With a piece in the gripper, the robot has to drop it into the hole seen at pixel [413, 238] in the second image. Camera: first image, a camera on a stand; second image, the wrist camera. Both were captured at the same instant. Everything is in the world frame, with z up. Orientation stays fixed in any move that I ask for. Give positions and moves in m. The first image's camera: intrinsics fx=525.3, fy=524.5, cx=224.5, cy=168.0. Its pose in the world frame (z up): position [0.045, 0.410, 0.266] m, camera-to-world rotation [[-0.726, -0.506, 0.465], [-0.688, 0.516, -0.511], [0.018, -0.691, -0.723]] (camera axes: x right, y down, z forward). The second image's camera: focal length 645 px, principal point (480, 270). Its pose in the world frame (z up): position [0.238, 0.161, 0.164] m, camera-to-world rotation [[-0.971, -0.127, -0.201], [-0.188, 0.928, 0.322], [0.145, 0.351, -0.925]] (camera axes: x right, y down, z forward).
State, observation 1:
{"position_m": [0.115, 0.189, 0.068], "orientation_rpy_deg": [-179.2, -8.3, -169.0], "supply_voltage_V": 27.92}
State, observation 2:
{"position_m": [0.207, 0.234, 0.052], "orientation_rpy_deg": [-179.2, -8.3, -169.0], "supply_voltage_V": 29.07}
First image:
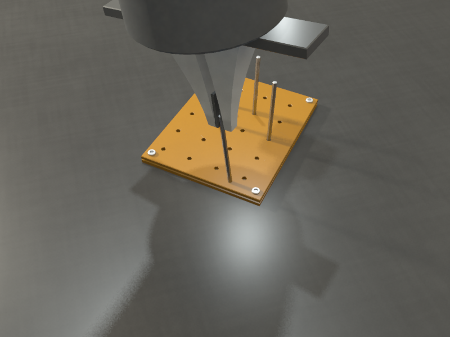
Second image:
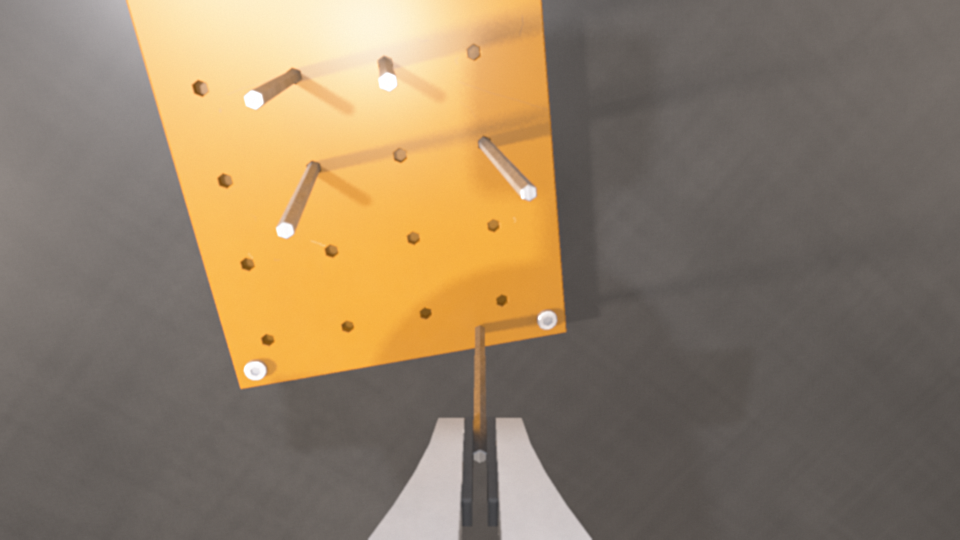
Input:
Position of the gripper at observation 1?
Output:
[0.115, 0.189, 0.068]
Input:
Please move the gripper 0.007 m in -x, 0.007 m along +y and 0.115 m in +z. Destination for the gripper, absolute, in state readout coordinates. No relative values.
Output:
[0.200, 0.241, 0.167]
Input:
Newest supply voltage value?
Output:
29.07 V
